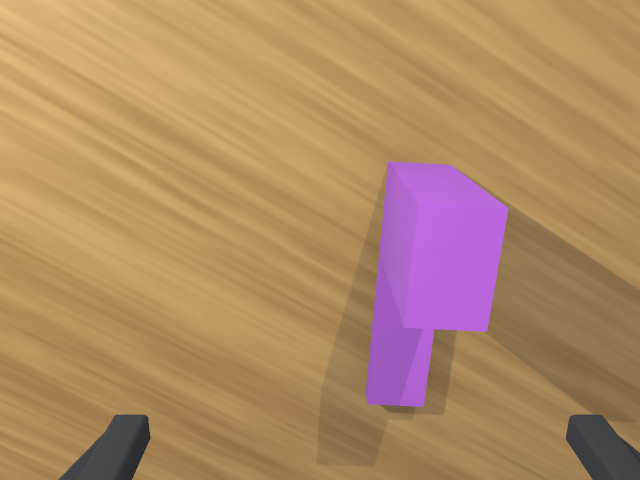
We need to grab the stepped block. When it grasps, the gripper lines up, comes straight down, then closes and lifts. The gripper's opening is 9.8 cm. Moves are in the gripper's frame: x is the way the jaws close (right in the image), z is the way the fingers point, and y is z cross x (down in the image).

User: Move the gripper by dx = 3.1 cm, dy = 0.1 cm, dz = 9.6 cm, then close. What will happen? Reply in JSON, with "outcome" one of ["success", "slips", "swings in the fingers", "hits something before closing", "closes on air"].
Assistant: {"outcome": "success"}

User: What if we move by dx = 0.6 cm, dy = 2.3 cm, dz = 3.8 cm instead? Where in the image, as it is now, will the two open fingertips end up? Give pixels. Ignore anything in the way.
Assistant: [212, 410] and [522, 410]

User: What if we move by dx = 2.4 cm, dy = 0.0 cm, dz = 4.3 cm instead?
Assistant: [266, 337] and [580, 338]

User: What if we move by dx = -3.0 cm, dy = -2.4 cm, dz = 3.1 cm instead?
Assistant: [65, 281] and [422, 282]
